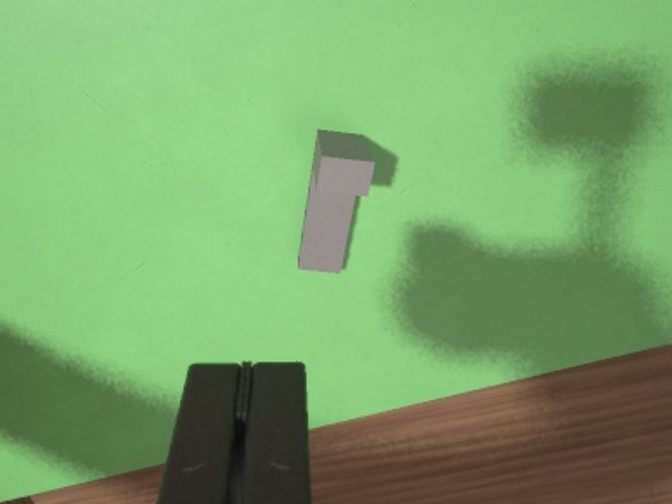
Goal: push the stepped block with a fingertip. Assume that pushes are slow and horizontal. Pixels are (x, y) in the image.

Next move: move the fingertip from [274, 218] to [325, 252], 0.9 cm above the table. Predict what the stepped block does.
It slides, and turns counterclockwise by about 30° (seen from above).
